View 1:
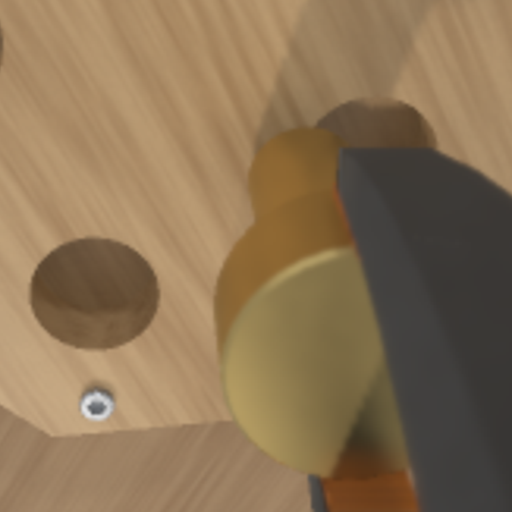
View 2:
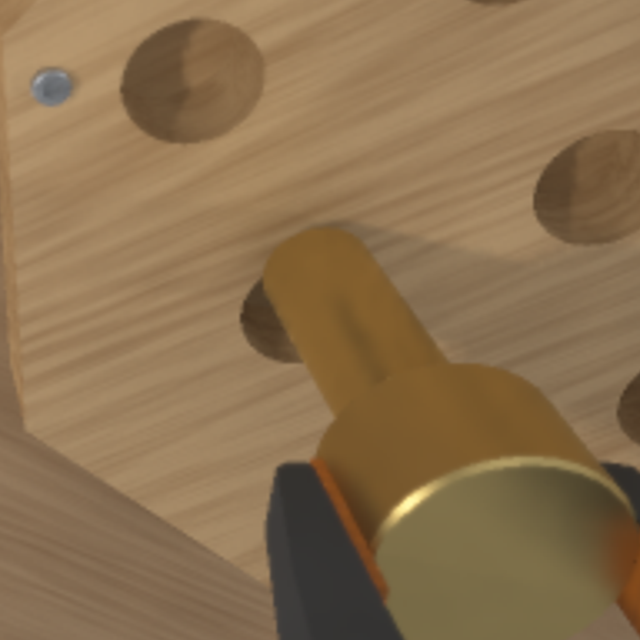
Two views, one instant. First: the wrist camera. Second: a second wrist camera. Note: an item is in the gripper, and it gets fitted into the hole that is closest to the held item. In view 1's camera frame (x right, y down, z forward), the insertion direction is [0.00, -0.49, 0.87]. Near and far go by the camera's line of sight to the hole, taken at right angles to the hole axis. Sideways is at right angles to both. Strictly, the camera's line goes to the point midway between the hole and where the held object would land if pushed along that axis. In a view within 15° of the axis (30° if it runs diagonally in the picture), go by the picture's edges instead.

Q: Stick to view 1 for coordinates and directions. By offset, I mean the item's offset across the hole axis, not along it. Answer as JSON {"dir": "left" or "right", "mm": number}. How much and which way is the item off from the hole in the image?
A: {"dir": "left", "mm": 8}
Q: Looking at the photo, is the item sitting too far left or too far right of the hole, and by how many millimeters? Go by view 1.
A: Too far left, 8 mm
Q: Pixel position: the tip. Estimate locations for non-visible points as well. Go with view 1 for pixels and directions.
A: [302, 175]
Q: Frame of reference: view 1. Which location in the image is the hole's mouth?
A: [368, 162]
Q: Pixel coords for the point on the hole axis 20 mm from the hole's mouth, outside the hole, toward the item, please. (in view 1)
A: [403, 233]
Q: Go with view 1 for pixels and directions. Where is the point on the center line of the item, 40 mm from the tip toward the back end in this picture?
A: [354, 346]
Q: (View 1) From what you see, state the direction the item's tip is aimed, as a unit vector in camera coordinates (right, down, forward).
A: [0.02, -0.49, 0.87]
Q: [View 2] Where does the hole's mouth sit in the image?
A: [307, 311]
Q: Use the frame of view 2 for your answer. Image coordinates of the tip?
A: [313, 267]
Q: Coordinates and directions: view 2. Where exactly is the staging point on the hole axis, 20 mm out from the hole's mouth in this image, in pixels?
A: [374, 428]
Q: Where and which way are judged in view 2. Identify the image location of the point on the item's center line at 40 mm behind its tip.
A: [478, 527]
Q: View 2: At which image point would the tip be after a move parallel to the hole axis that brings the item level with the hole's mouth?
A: [308, 259]
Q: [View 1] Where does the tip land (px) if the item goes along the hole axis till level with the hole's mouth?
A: [300, 170]
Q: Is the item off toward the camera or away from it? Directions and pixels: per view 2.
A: toward
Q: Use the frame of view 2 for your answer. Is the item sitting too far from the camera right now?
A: No
